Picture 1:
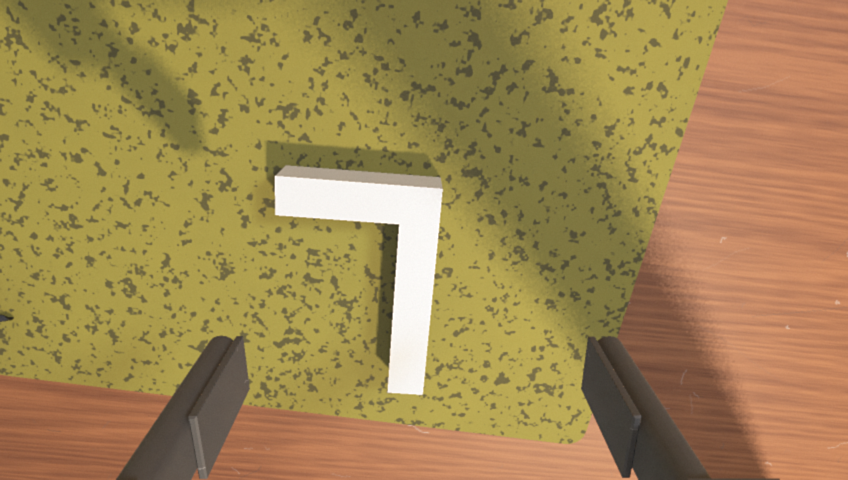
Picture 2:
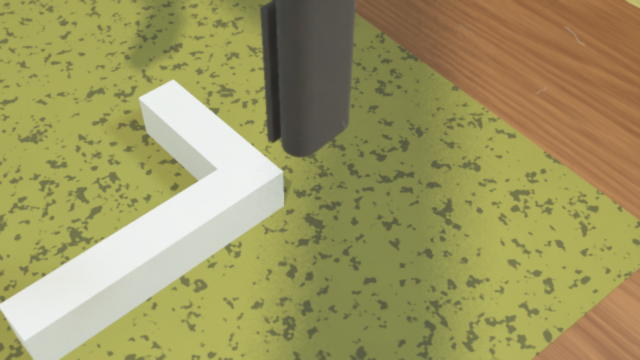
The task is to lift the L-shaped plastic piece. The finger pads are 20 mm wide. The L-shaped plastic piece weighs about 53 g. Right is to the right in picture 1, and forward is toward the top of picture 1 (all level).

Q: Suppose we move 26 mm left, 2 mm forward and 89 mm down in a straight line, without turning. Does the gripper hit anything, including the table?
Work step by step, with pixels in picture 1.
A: Path of the gripper's tip: [416, 362] to [362, 251]
Height above the table: 100 mm to 11 mm
Nothing is in the way.
Answer: No
